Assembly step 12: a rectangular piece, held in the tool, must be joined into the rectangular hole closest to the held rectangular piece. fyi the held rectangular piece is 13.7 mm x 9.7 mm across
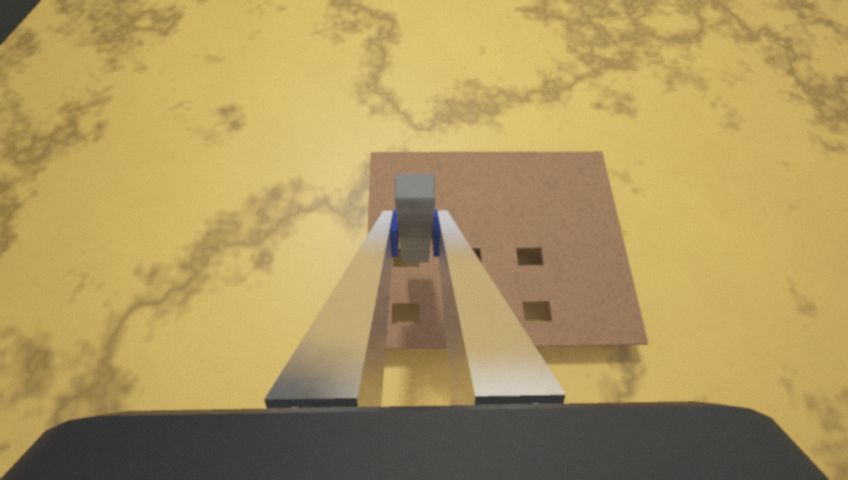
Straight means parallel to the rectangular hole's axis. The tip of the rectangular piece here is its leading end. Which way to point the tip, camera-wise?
Toward the camera.
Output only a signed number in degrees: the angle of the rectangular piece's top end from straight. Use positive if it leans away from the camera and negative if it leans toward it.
-2.8
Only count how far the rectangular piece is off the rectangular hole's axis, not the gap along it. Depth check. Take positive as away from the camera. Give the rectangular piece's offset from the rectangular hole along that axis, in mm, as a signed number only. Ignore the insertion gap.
-6.4
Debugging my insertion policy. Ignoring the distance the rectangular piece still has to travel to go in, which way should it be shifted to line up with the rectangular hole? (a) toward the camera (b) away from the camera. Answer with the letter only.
b
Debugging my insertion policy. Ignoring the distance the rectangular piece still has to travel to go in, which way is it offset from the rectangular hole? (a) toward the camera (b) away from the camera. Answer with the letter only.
a
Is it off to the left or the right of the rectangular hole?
right
